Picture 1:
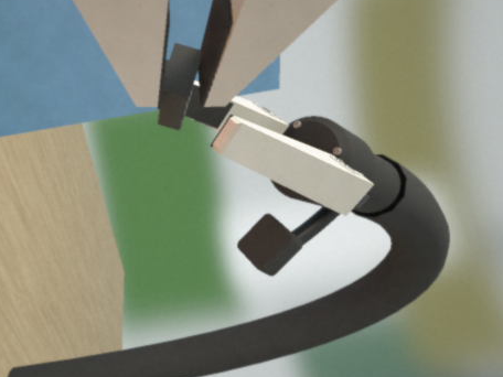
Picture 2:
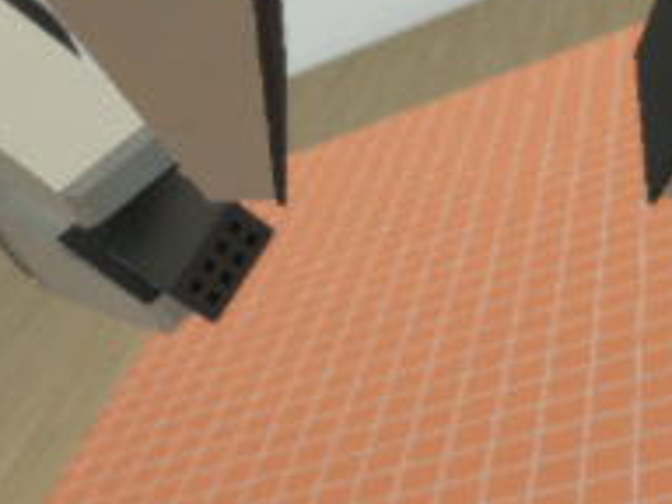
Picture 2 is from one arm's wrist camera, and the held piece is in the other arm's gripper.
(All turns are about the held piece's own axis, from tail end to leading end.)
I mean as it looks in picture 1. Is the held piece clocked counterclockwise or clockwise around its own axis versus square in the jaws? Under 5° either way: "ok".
Clockwise
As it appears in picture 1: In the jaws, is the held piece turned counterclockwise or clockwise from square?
Clockwise
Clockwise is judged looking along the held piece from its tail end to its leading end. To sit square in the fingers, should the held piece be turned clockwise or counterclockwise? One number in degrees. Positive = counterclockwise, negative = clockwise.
+18
